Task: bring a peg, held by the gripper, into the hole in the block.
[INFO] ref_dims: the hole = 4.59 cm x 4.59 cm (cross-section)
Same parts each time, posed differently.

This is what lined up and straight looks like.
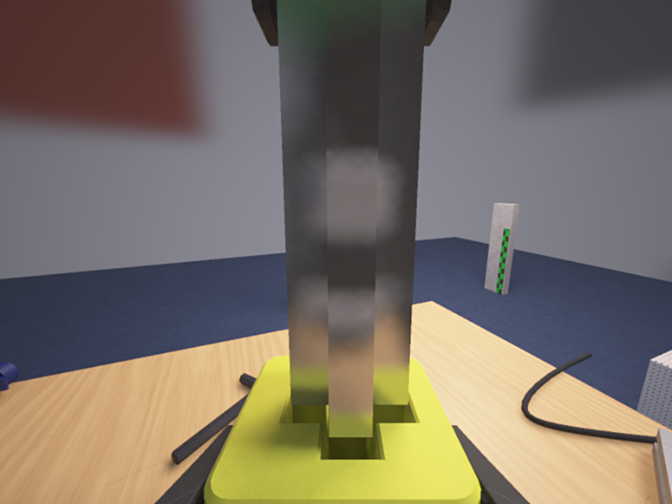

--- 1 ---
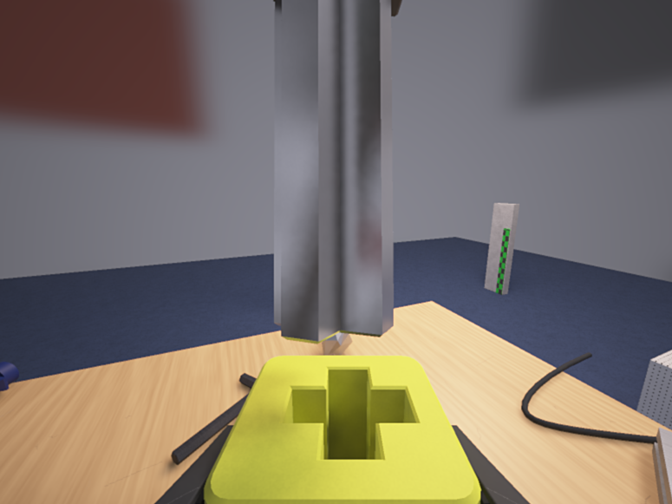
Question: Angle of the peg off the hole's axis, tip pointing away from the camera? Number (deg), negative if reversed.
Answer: -11

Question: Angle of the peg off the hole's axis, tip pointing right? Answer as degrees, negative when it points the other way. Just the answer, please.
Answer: 0
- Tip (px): (332, 327)
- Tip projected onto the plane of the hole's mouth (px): (332, 404)
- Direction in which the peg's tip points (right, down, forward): [0.00, 1.00, -0.03]
